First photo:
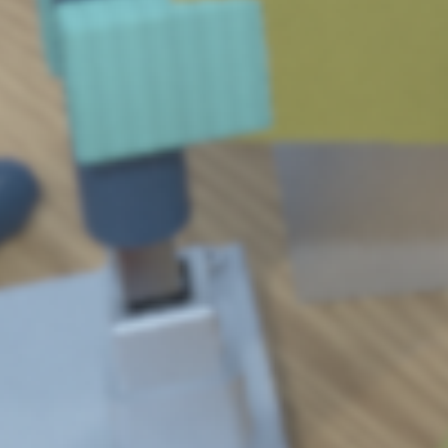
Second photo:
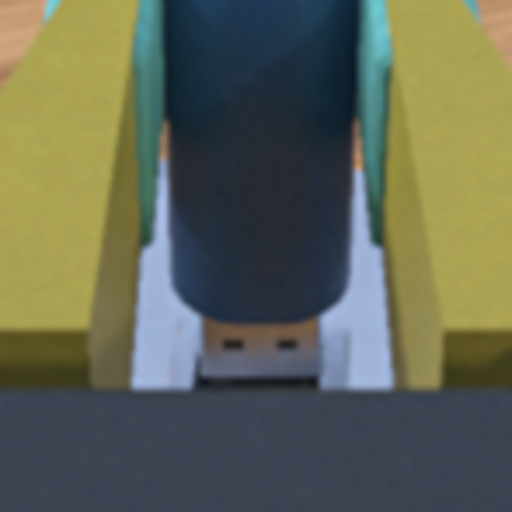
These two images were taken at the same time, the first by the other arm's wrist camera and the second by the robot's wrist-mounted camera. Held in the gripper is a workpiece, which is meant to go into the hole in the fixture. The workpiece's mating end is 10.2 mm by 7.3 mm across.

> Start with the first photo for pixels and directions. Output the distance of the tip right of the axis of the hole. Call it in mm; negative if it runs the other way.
-1.4
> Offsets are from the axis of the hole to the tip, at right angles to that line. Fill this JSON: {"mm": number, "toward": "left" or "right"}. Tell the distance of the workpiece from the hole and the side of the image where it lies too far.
{"mm": 1.4, "toward": "left"}
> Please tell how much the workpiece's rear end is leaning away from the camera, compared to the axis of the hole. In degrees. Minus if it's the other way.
0.9
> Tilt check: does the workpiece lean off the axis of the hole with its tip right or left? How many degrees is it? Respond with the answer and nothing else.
2.7° left
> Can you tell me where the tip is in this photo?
(144, 277)
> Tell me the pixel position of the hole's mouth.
(158, 285)
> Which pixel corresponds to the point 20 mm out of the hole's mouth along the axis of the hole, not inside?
(132, 142)
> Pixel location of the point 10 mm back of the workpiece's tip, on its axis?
(135, 205)
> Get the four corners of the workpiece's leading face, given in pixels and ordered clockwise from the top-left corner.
(106, 263), (167, 251), (182, 292), (120, 304)
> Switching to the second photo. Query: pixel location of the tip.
(260, 345)
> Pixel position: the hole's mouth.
(258, 369)
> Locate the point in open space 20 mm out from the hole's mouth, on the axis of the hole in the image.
(255, 178)
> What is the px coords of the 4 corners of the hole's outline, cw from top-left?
(200, 332), (323, 339), (318, 410), (189, 401)
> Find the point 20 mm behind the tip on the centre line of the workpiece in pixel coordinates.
(260, 161)
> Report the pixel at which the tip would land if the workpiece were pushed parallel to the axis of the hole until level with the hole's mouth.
(260, 357)
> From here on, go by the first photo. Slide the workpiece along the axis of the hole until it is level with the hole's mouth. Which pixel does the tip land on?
(146, 287)
